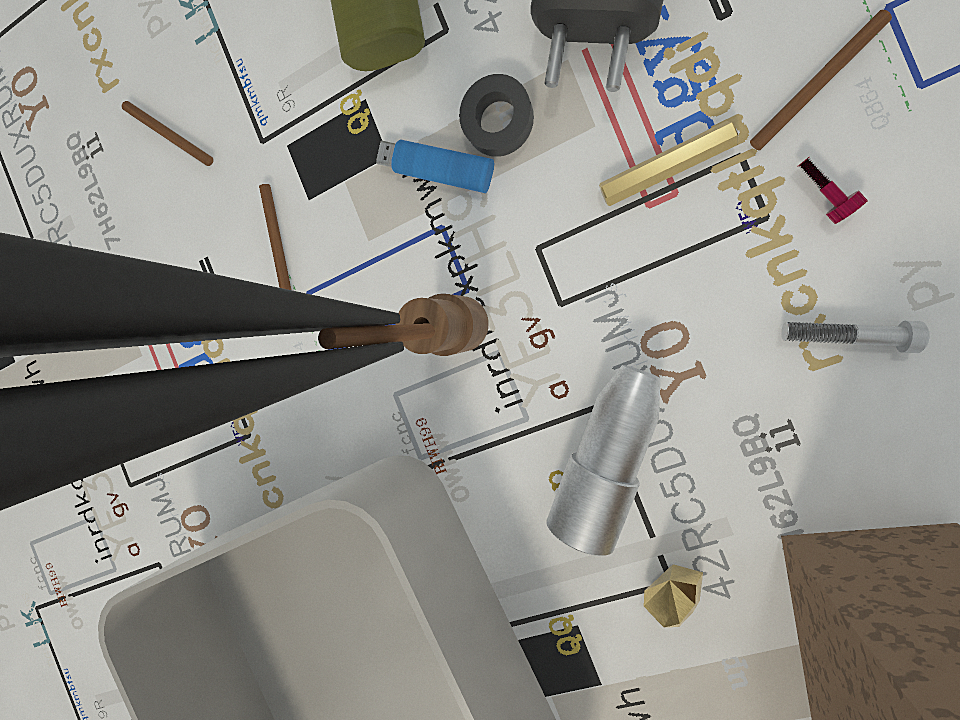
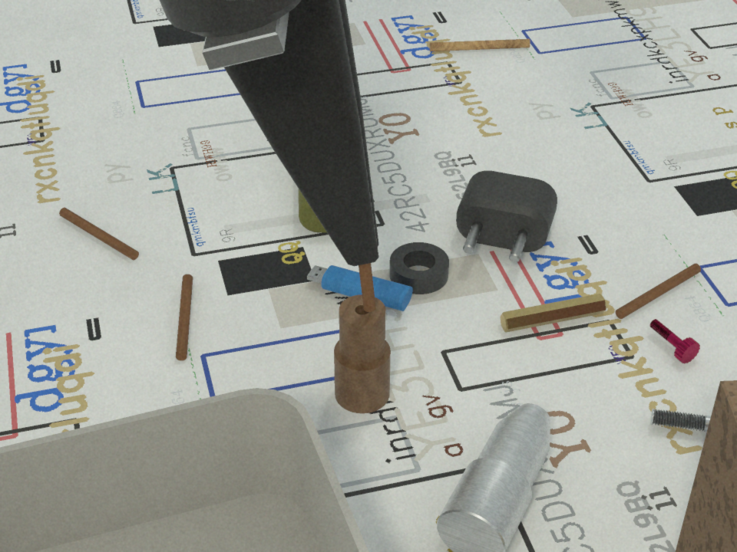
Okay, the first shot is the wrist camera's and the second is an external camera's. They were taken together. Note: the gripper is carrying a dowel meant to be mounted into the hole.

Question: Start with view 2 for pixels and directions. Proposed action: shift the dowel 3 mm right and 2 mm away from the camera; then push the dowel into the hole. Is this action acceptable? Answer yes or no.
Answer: No. That move goes the wrong way. Swing the dowel's back end 5° right, pivoting on its leading end. Move the dowel 3 mm left and 2 mm away from the camera. Then guide it straight in.

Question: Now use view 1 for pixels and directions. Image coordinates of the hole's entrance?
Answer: (421, 326)

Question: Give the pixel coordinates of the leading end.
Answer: (427, 331)

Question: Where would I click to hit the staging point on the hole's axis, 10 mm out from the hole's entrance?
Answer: (408, 326)

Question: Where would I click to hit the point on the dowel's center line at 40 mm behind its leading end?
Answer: (345, 337)

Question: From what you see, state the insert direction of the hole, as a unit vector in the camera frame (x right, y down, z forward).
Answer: [0.24, -0.08, 0.97]

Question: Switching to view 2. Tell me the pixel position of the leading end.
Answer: (369, 308)

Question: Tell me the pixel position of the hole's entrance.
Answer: (362, 309)

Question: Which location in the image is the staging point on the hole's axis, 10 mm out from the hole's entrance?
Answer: (362, 287)

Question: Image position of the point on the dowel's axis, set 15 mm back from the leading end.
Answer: (365, 274)

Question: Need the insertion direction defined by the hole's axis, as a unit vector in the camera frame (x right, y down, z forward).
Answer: [0.00, 0.77, 0.64]

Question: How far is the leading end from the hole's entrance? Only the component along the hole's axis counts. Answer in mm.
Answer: 2 mm

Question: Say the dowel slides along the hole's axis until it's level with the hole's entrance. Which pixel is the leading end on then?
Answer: (369, 313)

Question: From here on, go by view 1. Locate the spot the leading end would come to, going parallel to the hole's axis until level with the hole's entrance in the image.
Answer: (430, 330)

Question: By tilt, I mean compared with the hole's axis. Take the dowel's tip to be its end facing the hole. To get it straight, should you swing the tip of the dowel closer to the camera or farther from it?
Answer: farther

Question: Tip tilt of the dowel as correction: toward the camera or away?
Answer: As correction, the tip should be tilted 5° away from the camera.

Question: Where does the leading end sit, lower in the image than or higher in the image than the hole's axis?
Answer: lower

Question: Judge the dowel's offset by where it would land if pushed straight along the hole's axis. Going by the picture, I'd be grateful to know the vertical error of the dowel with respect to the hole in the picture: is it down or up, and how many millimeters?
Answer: Down, 2 mm
